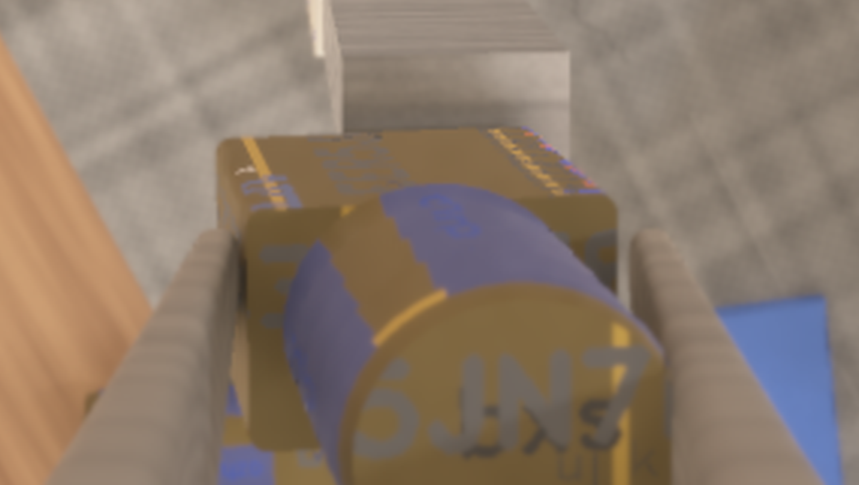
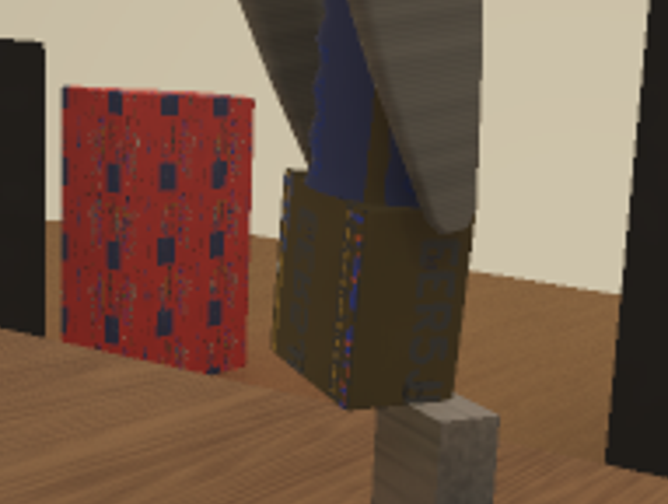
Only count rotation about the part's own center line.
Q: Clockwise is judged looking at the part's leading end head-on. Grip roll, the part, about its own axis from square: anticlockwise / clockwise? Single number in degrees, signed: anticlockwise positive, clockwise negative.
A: -0.5
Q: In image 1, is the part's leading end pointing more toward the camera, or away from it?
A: away
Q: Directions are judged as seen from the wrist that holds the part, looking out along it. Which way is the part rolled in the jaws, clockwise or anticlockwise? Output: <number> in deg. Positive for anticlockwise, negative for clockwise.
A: 0.5
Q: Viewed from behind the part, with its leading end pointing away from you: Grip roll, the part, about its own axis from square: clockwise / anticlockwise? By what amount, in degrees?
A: anticlockwise, 0.5°
